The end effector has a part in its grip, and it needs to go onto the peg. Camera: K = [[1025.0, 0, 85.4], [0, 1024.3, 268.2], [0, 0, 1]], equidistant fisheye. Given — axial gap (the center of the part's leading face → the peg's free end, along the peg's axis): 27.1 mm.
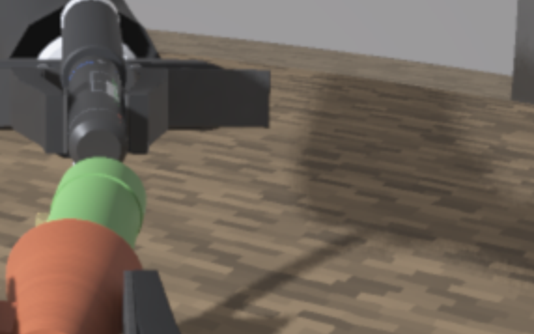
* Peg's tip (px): (98, 149)
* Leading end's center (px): (102, 198)
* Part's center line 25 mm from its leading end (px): (85, 251)
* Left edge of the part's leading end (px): (58, 197)
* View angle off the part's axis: 26°
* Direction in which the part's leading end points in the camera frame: [0.15, -0.48, 0.86]
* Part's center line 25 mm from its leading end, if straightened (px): (105, 252)
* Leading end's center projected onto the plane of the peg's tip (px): (99, 150)
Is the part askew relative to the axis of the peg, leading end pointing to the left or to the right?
Right
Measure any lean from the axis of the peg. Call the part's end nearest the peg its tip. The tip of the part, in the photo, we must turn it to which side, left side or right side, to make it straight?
left
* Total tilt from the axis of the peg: 9°
